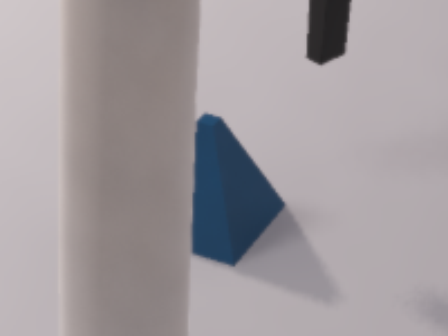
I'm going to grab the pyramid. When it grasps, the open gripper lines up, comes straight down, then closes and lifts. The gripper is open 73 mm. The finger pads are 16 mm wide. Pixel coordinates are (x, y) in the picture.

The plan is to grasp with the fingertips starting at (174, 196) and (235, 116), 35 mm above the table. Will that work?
Yes
